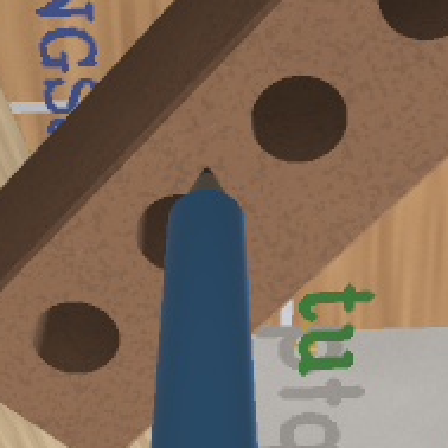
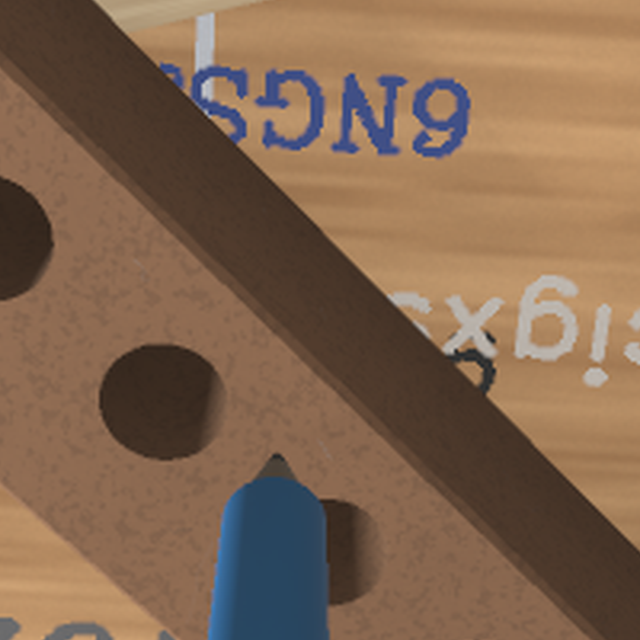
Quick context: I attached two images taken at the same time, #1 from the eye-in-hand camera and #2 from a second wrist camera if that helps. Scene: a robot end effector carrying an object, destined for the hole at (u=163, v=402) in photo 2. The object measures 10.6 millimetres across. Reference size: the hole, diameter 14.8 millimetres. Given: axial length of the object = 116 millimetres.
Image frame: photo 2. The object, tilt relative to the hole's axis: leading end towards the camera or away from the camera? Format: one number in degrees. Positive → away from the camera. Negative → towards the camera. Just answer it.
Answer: 1

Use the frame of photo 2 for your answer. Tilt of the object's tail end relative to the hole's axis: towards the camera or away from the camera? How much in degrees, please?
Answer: Towards, 1°

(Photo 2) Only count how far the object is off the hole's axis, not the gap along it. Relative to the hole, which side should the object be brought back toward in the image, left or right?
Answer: Left

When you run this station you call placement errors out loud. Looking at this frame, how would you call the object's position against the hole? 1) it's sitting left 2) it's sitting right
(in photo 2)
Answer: 2

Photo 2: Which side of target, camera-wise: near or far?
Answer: Far.

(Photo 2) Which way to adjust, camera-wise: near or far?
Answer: Near.
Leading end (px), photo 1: [207, 170]
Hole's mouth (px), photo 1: [182, 234]
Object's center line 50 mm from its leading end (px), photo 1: [204, 403]
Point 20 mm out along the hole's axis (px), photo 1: [180, 312]
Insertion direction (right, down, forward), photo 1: [0.00, -0.38, 0.93]
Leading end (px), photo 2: [277, 456]
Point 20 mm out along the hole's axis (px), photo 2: [142, 490]
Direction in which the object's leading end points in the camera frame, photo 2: [0.02, -0.33, 0.94]
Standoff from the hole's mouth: 3 mm
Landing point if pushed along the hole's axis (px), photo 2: [278, 443]
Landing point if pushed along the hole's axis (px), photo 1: [206, 160]
